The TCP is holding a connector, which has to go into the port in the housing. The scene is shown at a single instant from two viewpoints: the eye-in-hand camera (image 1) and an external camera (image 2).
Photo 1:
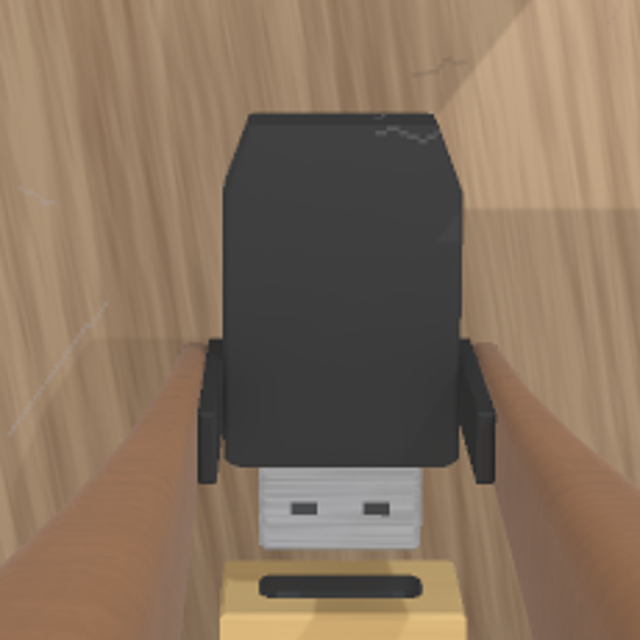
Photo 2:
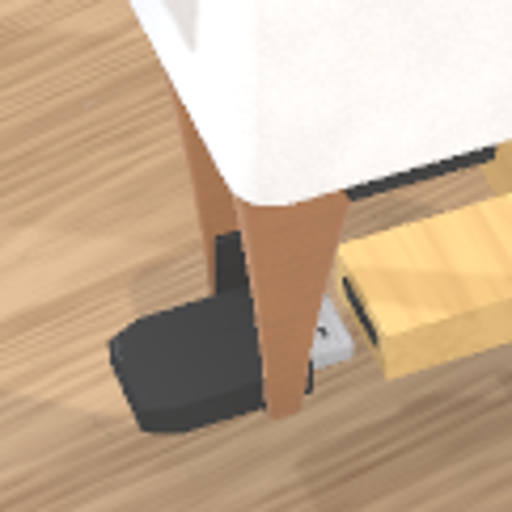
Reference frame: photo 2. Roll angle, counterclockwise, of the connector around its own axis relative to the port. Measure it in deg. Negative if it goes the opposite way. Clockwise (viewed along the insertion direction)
0
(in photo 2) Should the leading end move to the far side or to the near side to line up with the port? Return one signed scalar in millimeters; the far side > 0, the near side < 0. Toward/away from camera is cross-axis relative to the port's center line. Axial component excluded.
0
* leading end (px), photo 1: (339, 540)
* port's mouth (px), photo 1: (340, 586)
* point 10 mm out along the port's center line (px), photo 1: (341, 483)
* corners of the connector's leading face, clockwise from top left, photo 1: (259, 530), (417, 530), (421, 551), (258, 551)
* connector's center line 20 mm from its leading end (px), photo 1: (340, 329)
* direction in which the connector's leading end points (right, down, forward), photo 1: [0.00, 0.99, 0.16]
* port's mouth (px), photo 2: (360, 312)
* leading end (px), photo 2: (337, 320)
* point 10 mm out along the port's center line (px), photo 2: (307, 329)
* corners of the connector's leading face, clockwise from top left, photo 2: (321, 281), (354, 342), (354, 360), (320, 298)
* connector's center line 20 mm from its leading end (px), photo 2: (230, 353)
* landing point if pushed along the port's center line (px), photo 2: (361, 313)
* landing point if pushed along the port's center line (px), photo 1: (339, 586)
